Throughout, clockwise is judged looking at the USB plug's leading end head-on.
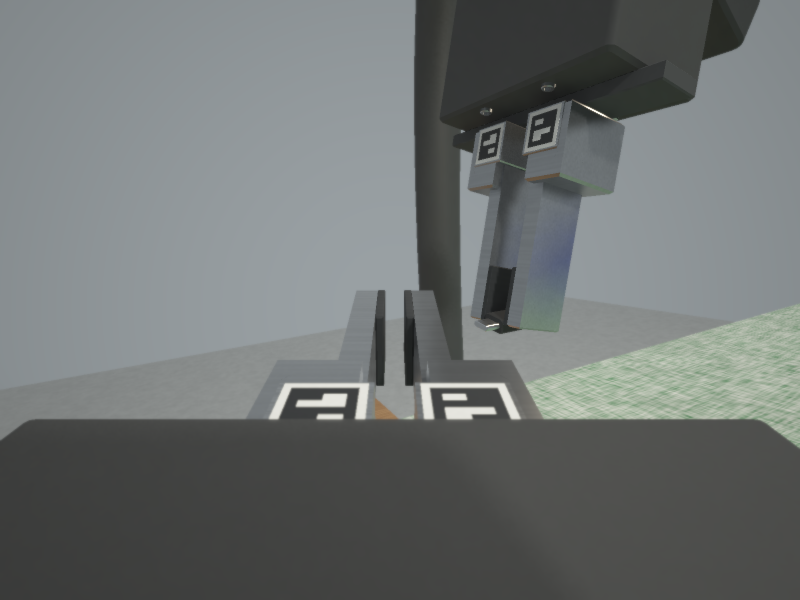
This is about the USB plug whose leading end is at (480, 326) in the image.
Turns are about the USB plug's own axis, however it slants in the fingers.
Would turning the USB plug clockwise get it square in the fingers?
No
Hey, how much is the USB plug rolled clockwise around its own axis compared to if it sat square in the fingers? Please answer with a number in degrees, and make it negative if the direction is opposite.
11
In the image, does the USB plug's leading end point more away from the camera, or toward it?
Toward
